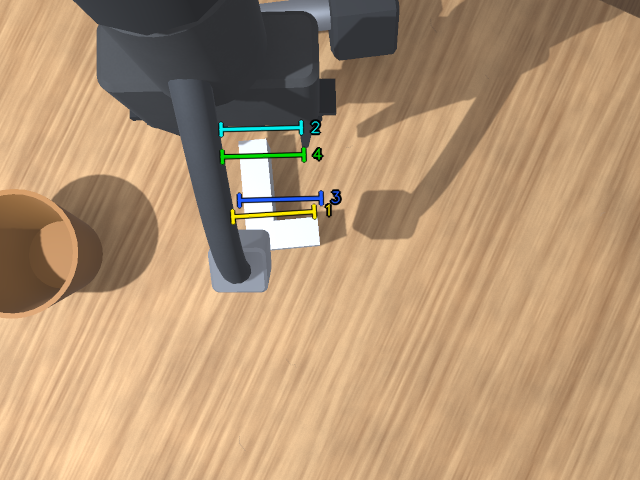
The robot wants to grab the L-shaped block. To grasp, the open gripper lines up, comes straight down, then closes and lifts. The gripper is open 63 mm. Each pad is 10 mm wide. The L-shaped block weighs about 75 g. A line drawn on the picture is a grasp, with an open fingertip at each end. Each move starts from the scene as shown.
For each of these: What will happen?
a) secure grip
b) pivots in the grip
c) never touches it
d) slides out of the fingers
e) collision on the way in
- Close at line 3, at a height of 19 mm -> a
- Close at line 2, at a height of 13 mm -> c
